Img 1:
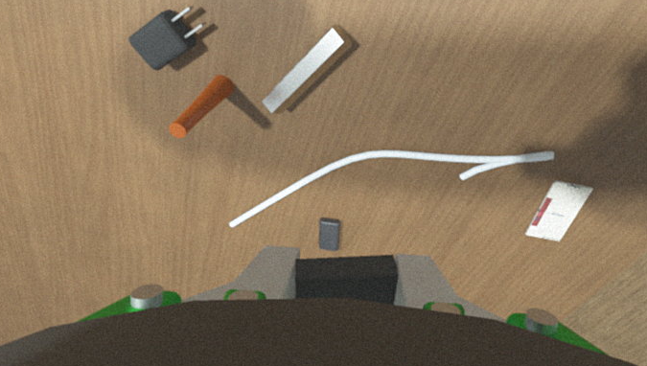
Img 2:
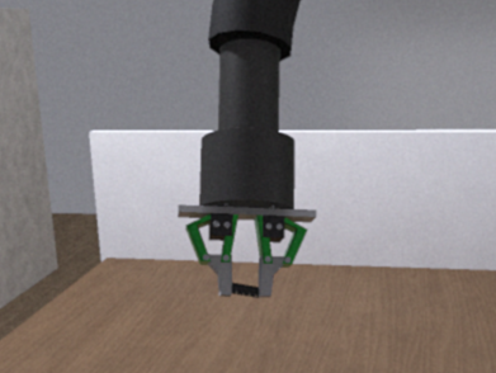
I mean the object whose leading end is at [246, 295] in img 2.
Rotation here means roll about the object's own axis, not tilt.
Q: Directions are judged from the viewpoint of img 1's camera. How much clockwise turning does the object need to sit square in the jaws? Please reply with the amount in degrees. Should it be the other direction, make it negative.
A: +8
